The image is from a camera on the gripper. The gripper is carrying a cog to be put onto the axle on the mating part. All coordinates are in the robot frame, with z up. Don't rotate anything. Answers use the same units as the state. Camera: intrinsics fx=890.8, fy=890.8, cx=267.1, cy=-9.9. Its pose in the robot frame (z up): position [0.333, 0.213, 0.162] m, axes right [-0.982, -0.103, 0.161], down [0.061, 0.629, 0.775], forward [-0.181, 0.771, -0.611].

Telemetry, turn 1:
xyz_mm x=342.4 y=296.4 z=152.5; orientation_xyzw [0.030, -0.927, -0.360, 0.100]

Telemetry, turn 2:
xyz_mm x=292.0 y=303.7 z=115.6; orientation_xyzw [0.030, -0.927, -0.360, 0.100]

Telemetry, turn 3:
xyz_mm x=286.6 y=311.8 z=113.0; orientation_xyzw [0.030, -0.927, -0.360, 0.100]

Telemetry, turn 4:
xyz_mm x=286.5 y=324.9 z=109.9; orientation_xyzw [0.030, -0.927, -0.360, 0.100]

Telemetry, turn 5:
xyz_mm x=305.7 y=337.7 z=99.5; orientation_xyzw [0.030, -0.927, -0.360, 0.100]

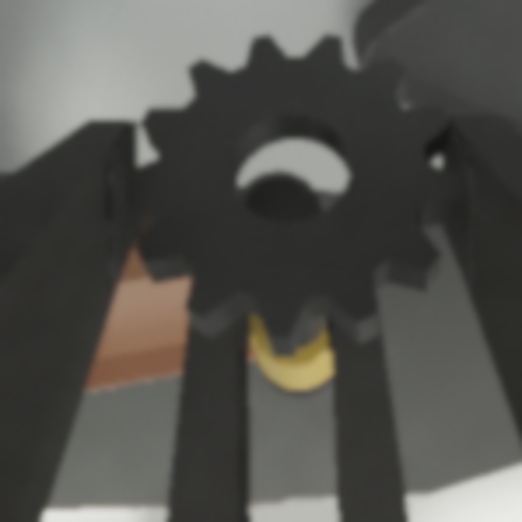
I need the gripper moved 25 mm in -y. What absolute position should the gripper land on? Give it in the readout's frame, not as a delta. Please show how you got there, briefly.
Now at x=305.7 y=337.7 z=99.5
Move by x=0.0 y=-25.0 z=0.0
x: 305.7 + 0.0 = 305.7
y: 337.7 - 25.0 = 312.7
z: 99.5 + 0.0 = 99.5
=> x=305.7 y=312.7 z=99.5
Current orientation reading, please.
[0.030, -0.927, -0.360, 0.100]
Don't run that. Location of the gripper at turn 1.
x=342.4 y=296.4 z=152.5
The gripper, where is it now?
x=305.7 y=337.7 z=99.5
